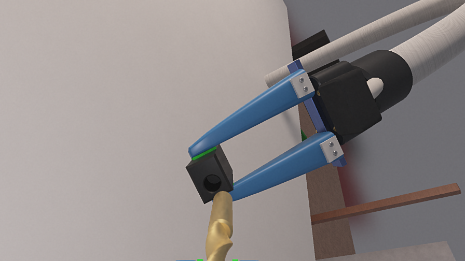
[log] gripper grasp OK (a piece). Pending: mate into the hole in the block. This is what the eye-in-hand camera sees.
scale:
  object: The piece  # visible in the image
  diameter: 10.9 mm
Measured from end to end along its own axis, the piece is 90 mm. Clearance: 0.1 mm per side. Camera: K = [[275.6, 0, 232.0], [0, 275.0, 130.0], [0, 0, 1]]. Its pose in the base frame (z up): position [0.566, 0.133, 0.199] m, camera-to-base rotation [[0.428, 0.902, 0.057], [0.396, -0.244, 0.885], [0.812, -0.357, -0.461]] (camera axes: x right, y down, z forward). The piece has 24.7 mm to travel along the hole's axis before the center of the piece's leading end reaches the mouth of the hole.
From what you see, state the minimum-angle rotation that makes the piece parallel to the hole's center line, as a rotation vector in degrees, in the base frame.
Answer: [-1, -1, -2]
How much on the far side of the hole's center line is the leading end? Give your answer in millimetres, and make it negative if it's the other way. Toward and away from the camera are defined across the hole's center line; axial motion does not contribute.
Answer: +1.6
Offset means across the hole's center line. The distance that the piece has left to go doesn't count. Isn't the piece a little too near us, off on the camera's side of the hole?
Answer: No
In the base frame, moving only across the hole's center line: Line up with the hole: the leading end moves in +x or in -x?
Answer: -x
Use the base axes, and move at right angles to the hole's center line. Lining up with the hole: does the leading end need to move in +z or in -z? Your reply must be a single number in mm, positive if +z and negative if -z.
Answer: -5.2
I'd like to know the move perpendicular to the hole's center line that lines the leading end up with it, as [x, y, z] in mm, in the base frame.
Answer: [-6.0, -2.6, -5.2]
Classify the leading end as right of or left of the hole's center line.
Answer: Right
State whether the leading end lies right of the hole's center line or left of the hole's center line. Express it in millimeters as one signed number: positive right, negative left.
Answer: +8.2
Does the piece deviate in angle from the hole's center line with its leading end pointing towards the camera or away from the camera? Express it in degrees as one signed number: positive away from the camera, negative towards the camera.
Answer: -2
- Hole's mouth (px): (212, 183)
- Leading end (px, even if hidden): (223, 199)
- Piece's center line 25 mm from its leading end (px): (221, 217)
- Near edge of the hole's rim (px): (213, 175)
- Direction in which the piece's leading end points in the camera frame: [-0.01, -0.09, 1.00]
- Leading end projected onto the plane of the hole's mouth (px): (224, 188)
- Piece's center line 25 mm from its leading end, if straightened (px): (221, 215)
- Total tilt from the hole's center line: 2°
